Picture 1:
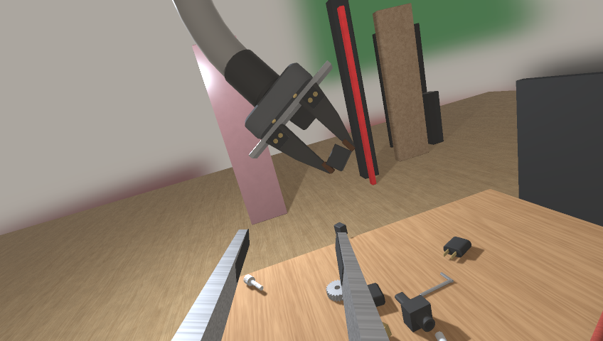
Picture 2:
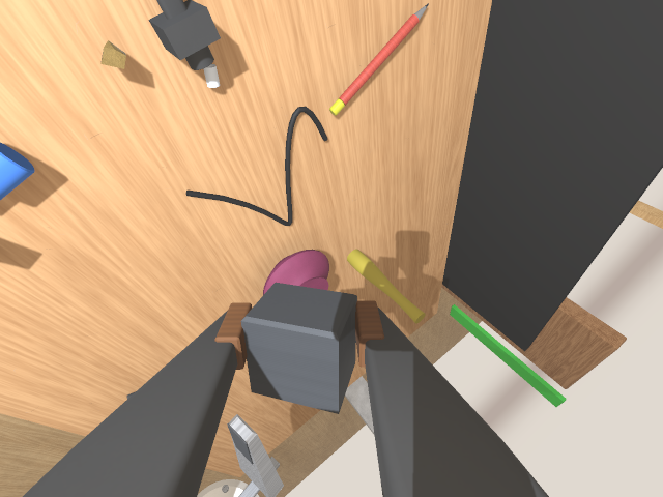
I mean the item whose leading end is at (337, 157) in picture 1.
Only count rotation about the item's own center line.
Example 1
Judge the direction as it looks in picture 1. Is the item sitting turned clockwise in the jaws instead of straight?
no

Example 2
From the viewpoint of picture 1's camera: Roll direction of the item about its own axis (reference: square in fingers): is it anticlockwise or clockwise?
anticlockwise

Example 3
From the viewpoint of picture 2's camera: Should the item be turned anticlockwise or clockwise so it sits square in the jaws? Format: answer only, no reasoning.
anticlockwise

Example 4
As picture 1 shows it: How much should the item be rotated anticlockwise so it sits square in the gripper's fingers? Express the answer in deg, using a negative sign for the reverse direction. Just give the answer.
-17
